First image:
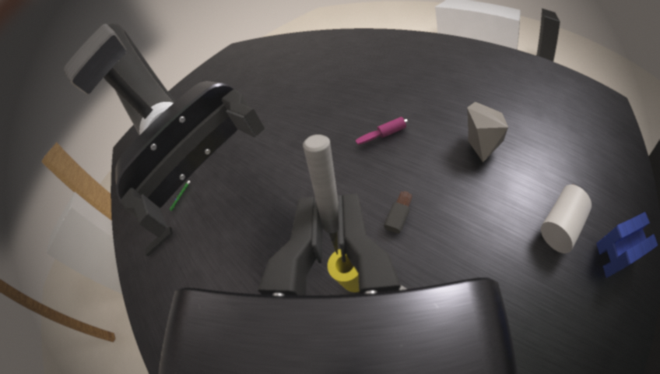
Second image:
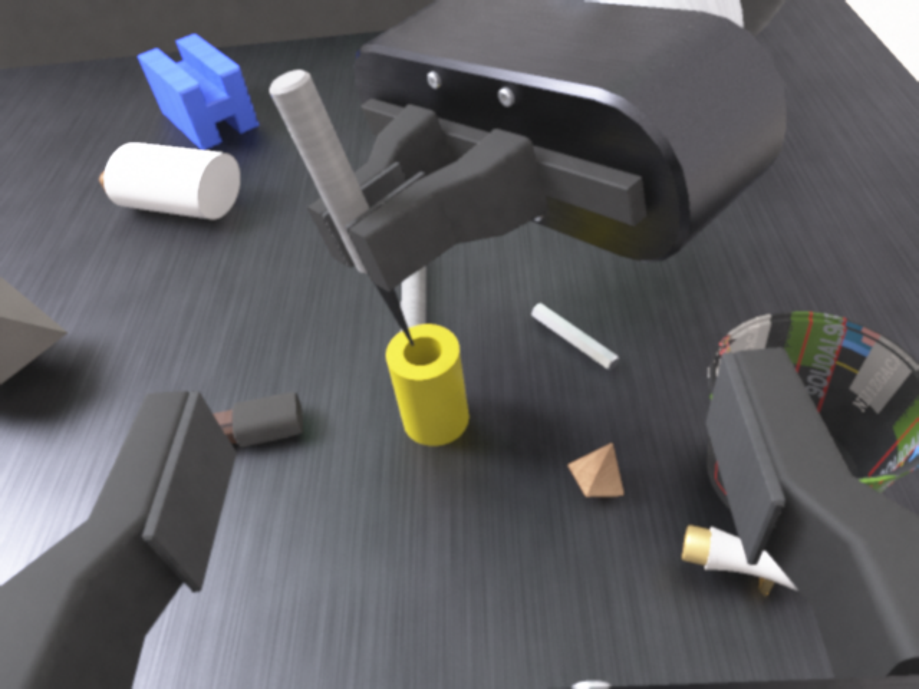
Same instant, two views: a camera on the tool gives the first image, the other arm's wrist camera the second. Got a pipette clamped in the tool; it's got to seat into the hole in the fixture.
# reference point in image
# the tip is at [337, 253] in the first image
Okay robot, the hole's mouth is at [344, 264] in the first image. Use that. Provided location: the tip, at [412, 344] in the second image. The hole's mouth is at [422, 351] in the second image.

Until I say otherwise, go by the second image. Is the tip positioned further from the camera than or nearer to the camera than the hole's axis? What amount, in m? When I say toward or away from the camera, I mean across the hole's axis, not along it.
0.0052 m nearer
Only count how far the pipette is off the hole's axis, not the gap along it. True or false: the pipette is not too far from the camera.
True
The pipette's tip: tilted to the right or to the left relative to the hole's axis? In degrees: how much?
10° right
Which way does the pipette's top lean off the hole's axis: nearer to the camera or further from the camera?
further
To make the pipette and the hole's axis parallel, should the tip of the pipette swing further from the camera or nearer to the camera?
further
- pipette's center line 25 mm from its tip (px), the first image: [333, 235]
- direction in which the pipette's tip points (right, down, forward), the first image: [0.11, 0.68, 0.73]
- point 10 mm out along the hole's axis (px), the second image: [418, 332]
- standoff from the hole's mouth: 0.0098 m
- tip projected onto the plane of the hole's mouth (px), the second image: [416, 363]
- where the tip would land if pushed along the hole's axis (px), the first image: [340, 258]
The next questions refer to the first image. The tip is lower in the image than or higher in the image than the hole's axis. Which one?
higher
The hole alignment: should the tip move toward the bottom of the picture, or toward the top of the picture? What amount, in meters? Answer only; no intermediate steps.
0.0051 m down
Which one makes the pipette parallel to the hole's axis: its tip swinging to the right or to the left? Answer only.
right
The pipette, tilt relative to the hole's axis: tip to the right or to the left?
left
